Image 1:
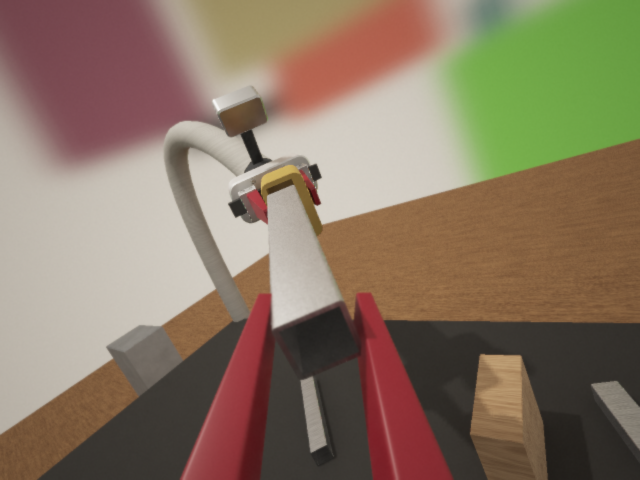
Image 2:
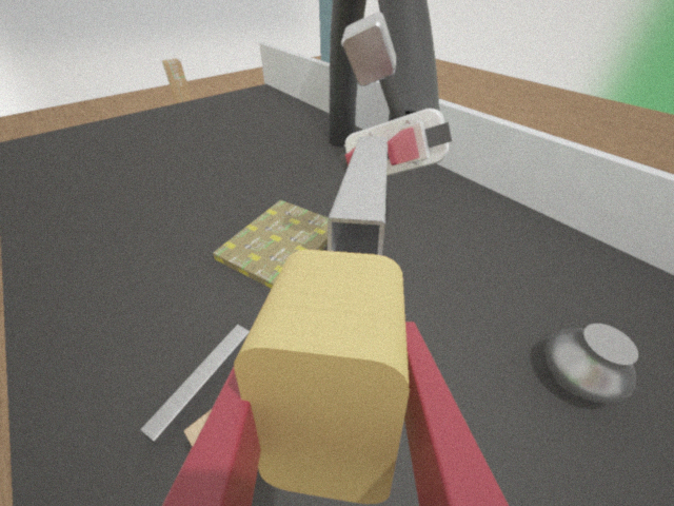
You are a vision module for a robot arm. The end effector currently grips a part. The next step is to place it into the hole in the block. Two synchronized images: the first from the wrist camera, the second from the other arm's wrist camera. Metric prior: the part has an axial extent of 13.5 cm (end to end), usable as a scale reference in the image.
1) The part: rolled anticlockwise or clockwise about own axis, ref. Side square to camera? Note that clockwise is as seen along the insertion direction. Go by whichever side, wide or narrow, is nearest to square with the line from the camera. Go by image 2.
clockwise
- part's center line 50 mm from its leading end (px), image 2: (364, 193)
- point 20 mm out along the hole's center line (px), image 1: (285, 203)
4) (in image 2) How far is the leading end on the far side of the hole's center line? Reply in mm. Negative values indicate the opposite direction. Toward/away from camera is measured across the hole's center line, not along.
-2
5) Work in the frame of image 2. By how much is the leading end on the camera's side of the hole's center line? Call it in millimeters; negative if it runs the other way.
+2
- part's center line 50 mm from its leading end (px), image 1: (292, 229)
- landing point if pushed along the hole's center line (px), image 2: (346, 289)
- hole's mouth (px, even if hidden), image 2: (348, 293)
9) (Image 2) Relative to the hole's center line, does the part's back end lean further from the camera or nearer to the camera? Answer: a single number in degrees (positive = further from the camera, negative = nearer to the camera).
0
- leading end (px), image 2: (354, 244)
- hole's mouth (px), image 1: (284, 196)
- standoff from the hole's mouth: 26 mm
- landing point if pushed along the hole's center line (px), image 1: (283, 194)
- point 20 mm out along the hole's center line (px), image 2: (354, 257)
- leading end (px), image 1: (286, 203)
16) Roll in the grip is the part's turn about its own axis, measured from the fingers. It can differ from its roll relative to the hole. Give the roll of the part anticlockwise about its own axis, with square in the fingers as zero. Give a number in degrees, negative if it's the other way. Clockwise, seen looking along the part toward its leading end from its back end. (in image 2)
+21
